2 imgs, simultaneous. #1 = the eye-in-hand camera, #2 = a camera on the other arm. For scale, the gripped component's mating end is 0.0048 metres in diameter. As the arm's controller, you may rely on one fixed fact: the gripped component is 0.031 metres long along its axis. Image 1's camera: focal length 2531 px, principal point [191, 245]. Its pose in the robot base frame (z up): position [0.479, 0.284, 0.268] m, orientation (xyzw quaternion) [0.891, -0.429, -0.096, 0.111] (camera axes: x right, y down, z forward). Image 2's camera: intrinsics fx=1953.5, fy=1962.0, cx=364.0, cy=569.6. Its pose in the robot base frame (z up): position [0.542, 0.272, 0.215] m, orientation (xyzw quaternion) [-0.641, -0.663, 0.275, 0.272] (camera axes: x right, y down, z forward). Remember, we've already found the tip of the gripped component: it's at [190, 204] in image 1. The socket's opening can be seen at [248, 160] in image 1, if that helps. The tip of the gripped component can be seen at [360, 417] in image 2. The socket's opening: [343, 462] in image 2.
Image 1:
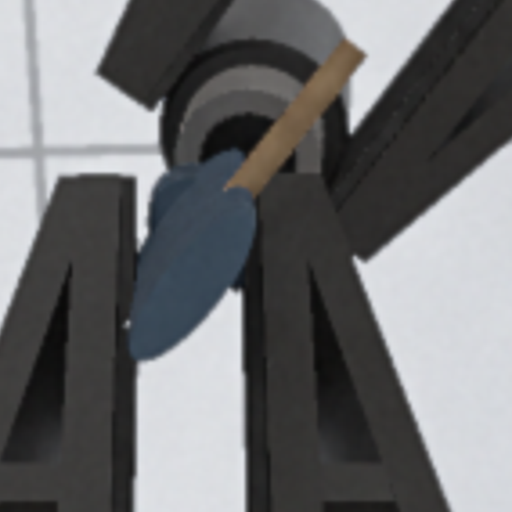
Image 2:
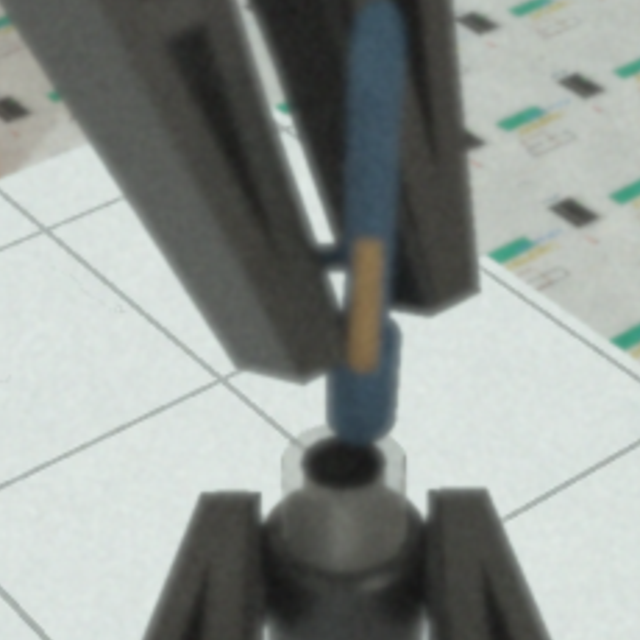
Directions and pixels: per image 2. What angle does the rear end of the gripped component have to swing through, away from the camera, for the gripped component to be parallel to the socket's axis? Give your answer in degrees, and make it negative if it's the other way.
10
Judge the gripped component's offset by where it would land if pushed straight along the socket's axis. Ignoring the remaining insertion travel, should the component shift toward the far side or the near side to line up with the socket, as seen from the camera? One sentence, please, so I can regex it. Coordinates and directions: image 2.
It should shift toward the near side.
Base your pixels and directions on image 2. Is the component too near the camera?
No
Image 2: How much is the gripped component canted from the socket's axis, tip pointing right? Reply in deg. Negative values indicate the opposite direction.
-2
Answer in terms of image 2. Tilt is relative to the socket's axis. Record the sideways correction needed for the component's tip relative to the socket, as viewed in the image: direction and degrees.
Right, 2°
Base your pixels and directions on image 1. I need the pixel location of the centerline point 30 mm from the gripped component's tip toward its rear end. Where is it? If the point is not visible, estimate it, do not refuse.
[191, 286]
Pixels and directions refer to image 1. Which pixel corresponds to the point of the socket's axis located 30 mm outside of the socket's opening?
[215, 332]
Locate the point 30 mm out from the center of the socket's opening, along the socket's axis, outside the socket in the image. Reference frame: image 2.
[338, 48]
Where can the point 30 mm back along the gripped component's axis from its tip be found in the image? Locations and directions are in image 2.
[377, 57]
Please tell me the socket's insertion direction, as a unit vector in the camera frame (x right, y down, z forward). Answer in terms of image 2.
[0.00, 0.72, 0.70]
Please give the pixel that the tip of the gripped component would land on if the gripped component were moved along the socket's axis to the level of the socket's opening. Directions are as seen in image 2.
[360, 424]
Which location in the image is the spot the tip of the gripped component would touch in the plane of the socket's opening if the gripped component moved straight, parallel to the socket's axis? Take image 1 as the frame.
[191, 201]
